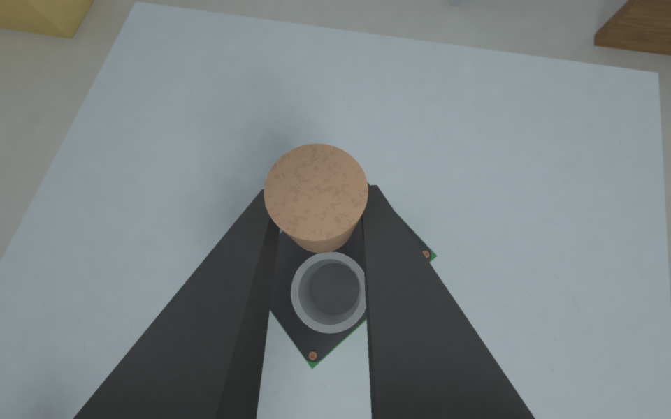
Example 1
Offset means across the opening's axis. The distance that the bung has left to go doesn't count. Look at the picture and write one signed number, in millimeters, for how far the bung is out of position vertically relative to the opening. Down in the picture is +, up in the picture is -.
-33 mm
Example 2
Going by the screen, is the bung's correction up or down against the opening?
The correction is down on the screen.
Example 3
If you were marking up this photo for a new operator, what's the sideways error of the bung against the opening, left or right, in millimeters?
Left, 2 mm
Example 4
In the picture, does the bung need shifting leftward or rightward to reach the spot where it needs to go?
It needs shifting rightward.
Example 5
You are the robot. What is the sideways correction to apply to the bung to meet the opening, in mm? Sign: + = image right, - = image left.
+2 mm
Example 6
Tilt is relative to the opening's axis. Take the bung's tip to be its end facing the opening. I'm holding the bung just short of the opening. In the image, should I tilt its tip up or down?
Up
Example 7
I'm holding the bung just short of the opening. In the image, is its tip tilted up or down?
Down
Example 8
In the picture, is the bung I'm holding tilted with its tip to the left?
Yes
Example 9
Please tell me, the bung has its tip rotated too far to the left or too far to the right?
Too far to the left.
